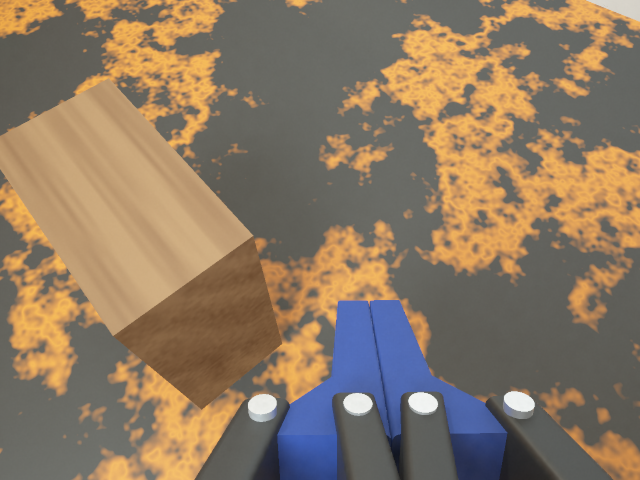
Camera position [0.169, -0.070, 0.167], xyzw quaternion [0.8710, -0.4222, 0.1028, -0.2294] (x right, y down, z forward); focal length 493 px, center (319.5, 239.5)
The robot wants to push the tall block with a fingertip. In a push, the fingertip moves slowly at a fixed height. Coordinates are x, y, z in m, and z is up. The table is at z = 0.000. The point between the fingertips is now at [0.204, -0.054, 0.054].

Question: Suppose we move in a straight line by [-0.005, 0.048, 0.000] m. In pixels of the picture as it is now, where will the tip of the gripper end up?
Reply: [209, 238]

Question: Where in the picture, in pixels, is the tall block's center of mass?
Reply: [160, 262]

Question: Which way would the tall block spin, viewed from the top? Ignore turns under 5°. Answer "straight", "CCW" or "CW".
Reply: CCW
